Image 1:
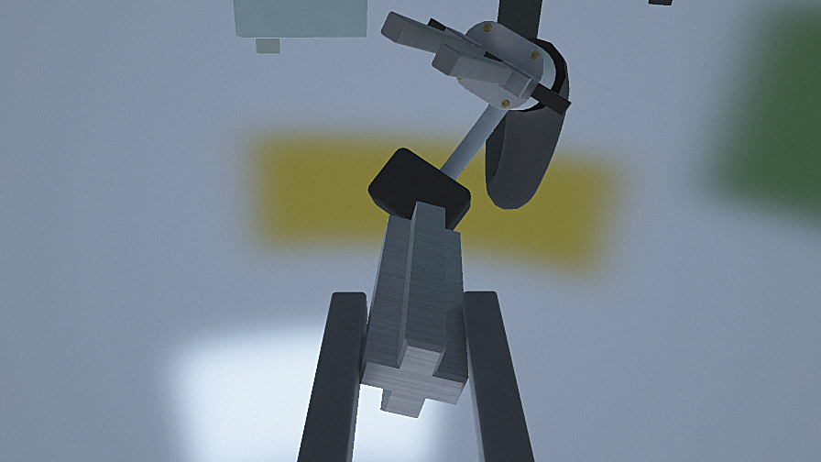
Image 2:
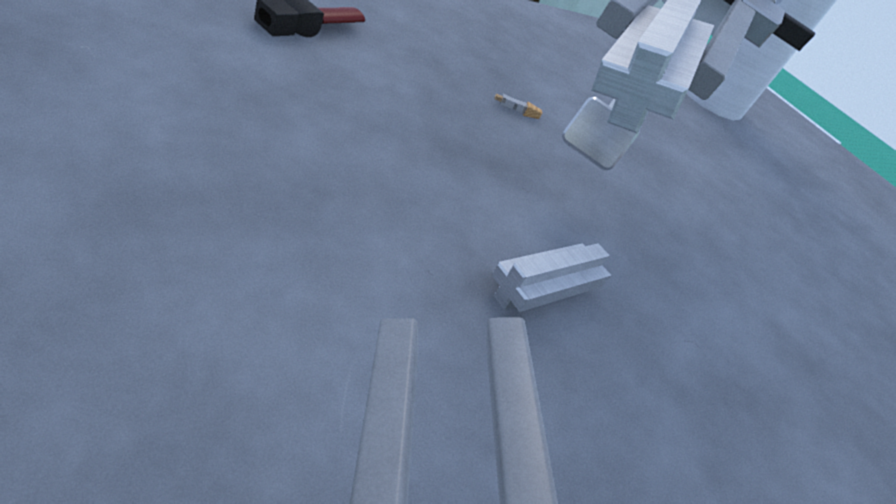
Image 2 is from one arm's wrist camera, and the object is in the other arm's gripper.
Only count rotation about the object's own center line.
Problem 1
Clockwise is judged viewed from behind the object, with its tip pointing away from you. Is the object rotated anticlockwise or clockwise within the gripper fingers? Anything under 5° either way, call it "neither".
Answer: Clockwise
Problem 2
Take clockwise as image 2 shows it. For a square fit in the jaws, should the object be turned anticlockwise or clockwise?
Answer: Clockwise
